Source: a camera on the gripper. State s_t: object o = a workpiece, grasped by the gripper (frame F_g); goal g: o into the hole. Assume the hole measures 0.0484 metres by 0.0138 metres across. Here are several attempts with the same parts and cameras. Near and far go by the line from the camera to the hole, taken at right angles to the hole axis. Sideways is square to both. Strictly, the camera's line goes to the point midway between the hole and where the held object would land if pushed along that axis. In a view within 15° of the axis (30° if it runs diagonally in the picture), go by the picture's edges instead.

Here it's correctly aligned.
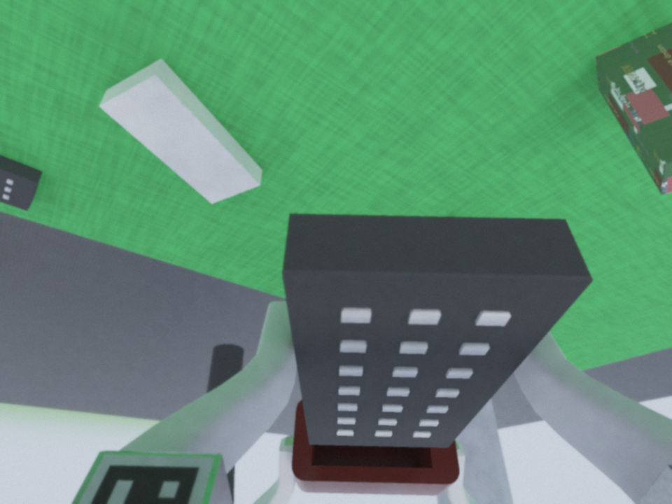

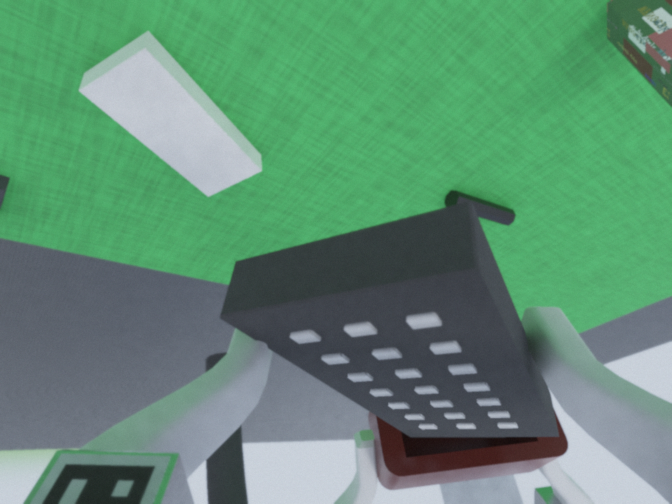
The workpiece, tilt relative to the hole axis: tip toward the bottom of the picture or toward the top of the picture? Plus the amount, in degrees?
up, 1°
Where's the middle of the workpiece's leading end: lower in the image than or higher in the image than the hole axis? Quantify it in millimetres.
higher, 0.2 mm

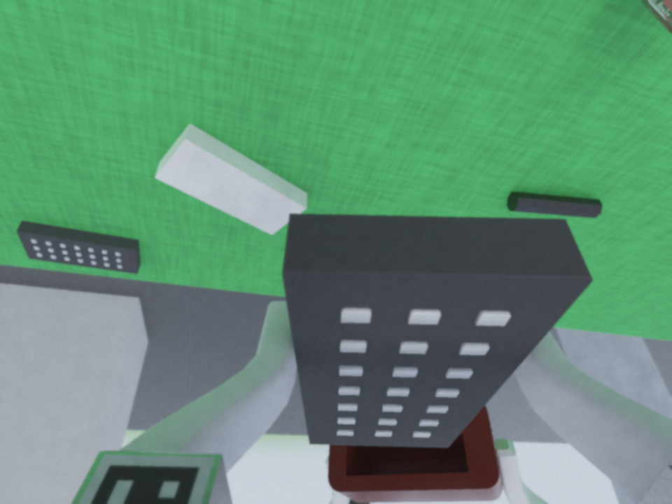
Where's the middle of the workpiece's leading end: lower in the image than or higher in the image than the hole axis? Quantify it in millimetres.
higher, 2.7 mm

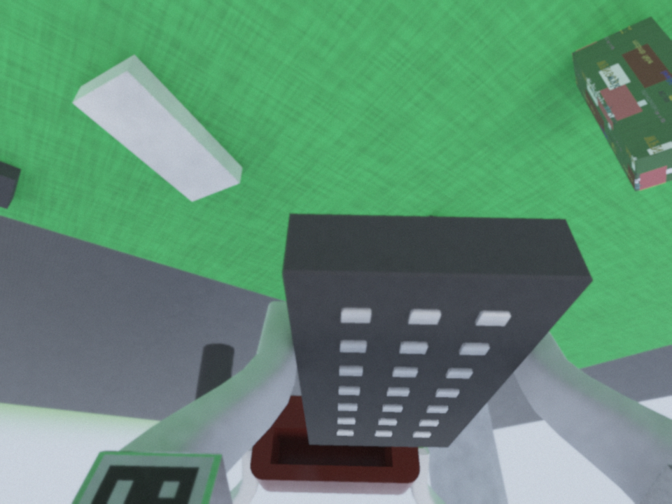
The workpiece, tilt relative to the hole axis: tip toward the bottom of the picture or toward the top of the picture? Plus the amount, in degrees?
0°
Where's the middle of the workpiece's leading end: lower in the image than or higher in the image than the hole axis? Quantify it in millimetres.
higher, 0.1 mm

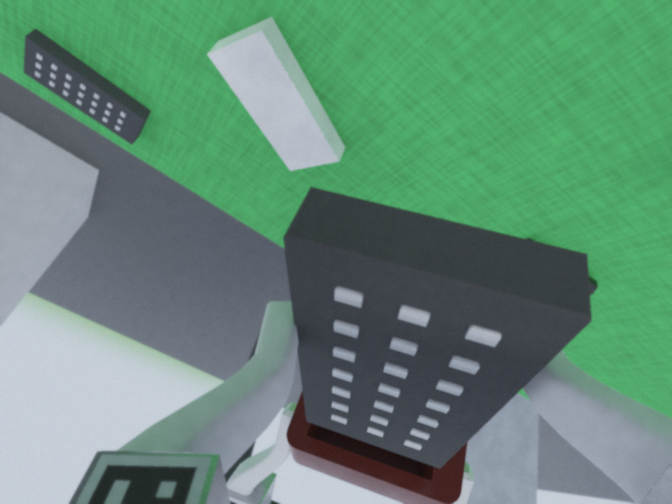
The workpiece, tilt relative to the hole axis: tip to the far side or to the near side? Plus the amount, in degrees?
0°
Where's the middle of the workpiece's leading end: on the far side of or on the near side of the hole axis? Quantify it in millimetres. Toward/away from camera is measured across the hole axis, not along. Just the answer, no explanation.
far side, 0.3 mm

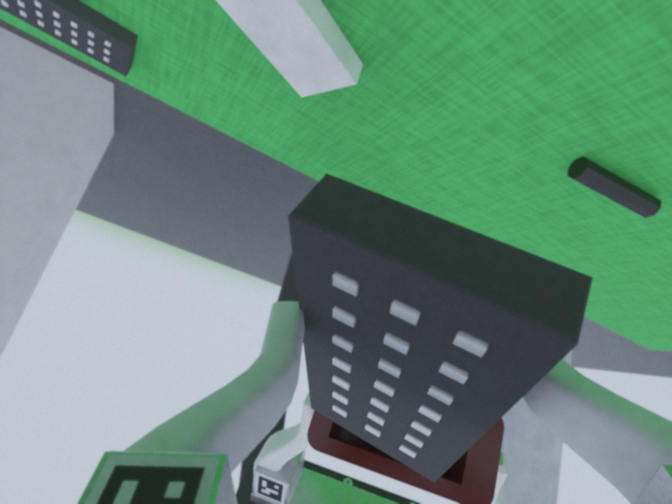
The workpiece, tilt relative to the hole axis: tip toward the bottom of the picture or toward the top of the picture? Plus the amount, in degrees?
down, 14°
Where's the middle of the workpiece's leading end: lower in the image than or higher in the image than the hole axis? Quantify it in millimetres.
higher, 4.3 mm

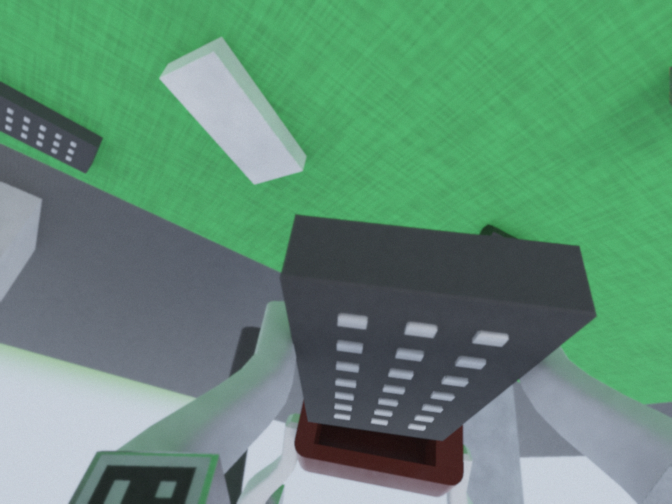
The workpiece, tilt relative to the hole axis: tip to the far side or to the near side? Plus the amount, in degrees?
far side, 4°
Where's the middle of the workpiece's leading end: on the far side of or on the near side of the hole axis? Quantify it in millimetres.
far side, 1.3 mm

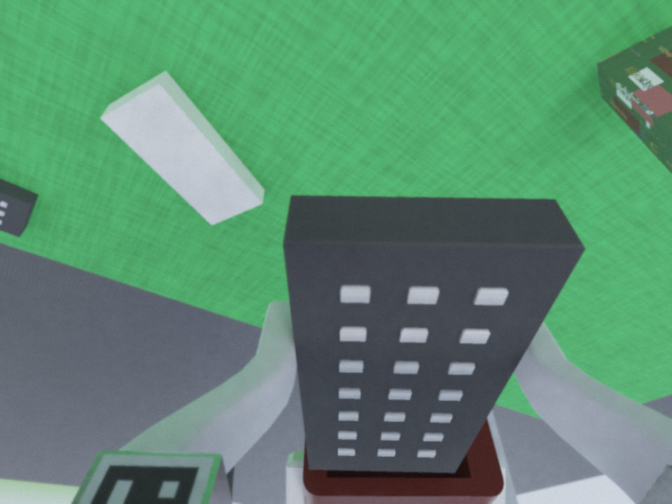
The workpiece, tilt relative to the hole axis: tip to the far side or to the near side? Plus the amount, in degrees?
0°
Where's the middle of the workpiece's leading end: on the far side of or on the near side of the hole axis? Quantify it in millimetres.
near side, 2.1 mm
